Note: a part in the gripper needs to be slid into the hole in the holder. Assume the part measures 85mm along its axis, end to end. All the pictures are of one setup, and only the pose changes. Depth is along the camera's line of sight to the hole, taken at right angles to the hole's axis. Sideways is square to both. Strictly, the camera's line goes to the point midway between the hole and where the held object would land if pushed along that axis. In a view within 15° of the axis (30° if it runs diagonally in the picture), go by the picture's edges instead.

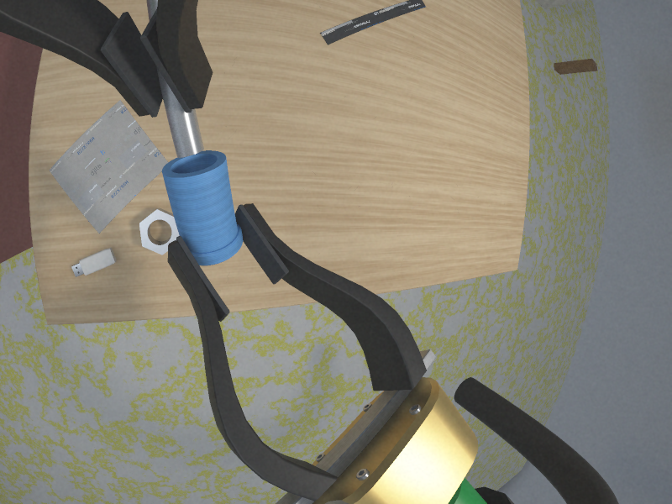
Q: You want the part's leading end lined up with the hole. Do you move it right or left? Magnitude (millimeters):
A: 0 mm
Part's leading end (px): (190, 152)
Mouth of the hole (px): (193, 162)
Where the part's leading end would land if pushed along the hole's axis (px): (193, 165)

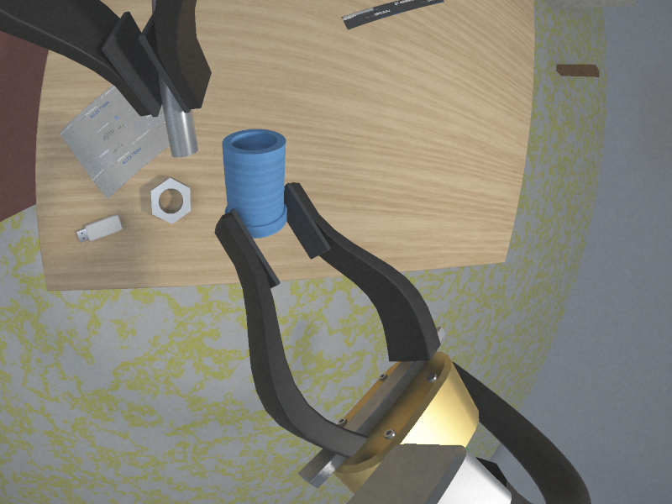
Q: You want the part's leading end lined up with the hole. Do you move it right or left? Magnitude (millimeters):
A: Right, 25 mm
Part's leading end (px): (184, 152)
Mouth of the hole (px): (254, 140)
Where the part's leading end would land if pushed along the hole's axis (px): (185, 153)
